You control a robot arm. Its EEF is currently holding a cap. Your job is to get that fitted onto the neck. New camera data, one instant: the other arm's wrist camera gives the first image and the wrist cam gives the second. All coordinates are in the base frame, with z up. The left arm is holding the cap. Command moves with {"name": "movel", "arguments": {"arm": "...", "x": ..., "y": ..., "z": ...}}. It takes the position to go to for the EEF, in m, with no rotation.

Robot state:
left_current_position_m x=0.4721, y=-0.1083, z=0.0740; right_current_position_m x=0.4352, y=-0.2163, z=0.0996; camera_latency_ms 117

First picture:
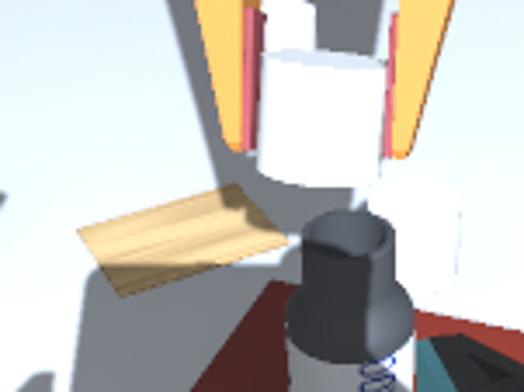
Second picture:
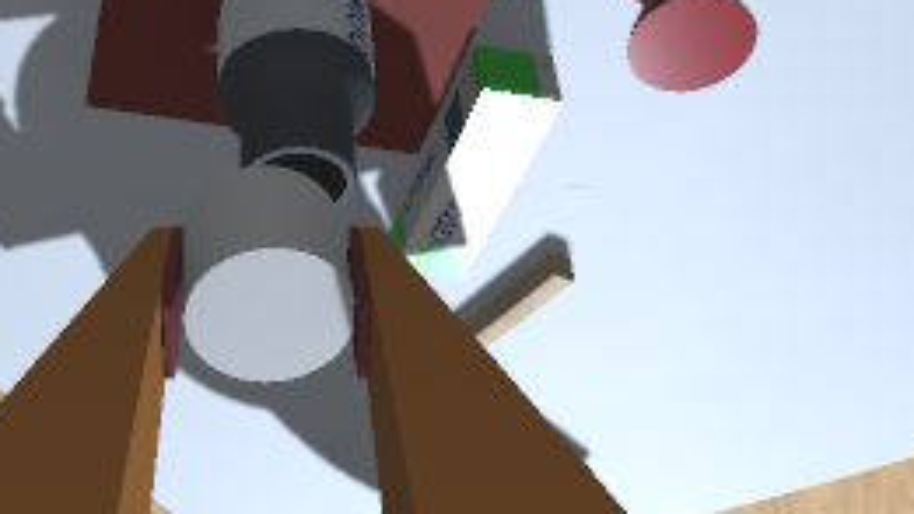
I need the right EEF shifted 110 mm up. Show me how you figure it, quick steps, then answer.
Now at x=0.4352, y=-0.2163, z=0.0996
Move by x=0.0000, y=0.0000, z=0.1100
x: 0.4352 + 0.0000 = 0.4352
y: -0.2163 + 0.0000 = -0.2163
z: 0.0996 + 0.1100 = 0.2096
So: {"name": "movel", "arguments": {"arm": "right", "x": 0.4352, "y": -0.2163, "z": 0.2096}}
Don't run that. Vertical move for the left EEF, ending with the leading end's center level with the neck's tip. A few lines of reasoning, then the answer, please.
Now at x=0.4721, y=-0.1083, z=0.0740
Move by x=0.0000, y=0.0000, z=-0.0133
x: 0.4721 + 0.0000 = 0.4721
y: -0.1083 + 0.0000 = -0.1083
z: 0.0740 - 0.0133 = 0.0607
So: {"name": "movel", "arguments": {"arm": "left", "x": 0.4721, "y": -0.1083, "z": 0.0607}}
